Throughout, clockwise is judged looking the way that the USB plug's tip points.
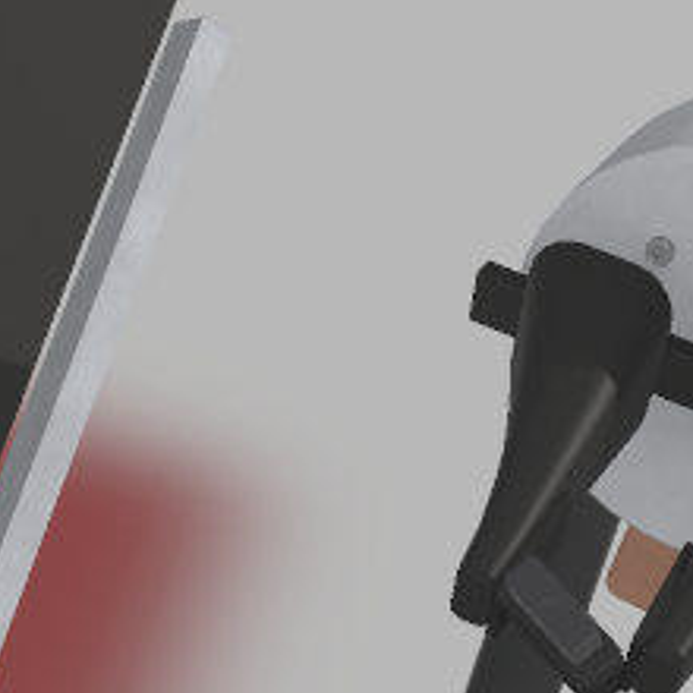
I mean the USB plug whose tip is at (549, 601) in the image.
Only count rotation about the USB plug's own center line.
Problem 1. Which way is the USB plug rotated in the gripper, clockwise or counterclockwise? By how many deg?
counterclockwise, 24°
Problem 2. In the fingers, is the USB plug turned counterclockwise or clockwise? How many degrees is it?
counterclockwise, 24°
